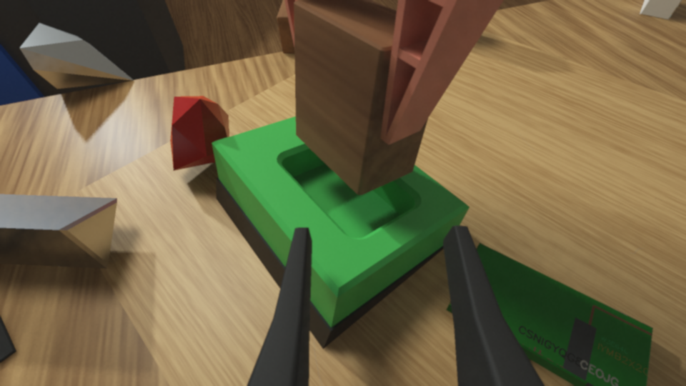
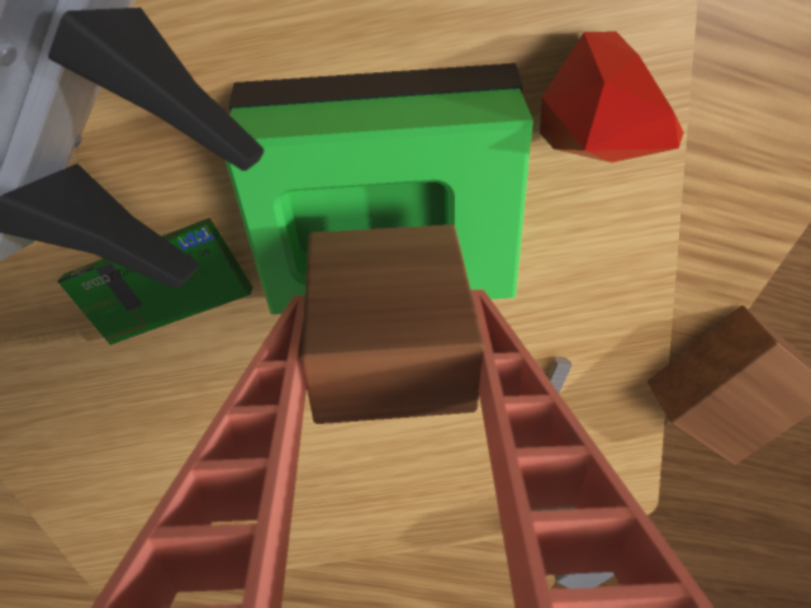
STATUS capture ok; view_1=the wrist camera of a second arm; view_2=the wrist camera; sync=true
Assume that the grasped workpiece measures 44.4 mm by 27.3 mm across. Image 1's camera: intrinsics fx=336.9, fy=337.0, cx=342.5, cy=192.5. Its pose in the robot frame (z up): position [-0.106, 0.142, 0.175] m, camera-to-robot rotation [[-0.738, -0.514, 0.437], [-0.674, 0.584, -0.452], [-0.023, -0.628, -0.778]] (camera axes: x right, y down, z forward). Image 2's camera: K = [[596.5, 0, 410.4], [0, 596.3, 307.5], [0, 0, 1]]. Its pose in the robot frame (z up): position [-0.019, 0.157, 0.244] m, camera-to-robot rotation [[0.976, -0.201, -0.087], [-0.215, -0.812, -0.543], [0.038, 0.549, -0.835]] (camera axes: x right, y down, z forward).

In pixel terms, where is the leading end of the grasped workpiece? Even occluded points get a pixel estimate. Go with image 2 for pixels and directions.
(383, 262)
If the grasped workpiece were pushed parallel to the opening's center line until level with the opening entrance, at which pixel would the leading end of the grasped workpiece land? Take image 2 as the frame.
(383, 247)
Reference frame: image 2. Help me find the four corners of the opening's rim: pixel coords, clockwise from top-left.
(277, 195), (448, 184), (449, 271), (297, 282)
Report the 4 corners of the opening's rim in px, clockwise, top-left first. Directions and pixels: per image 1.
(277, 157), (340, 133), (421, 200), (355, 239)
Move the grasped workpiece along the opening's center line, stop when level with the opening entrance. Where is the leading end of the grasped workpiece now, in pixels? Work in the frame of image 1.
(349, 167)
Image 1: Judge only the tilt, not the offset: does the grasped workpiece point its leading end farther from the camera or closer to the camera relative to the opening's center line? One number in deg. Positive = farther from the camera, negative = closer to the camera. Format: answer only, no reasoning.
-1
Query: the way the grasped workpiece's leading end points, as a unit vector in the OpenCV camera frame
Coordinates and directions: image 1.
[-0.08, 0.73, 0.68]
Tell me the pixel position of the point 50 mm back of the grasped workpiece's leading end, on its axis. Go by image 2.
(394, 384)
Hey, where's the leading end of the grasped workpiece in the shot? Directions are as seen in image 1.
(351, 152)
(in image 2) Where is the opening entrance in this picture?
(368, 236)
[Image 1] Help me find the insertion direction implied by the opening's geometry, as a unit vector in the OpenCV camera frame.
[-0.11, 0.70, 0.70]
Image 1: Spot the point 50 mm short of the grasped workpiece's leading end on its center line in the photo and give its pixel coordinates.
(368, 20)
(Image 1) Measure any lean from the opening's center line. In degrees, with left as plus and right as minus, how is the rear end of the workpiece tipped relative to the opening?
+2°
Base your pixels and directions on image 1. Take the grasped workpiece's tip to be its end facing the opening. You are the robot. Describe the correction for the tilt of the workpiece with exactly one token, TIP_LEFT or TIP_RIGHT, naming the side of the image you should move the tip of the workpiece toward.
TIP_LEFT
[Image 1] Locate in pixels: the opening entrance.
(347, 177)
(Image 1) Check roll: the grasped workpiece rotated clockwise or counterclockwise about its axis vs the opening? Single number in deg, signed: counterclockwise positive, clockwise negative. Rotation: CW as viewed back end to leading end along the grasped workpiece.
-3
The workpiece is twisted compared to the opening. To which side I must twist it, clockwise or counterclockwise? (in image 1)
Counterclockwise
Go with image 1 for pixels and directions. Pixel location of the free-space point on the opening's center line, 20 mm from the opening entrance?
(353, 137)
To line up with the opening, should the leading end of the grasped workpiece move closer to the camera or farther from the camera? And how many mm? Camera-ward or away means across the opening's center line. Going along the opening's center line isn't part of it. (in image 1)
closer, 6.6 mm
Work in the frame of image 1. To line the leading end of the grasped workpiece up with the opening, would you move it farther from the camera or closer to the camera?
closer
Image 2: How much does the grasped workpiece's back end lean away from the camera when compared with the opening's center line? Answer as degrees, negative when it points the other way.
-1
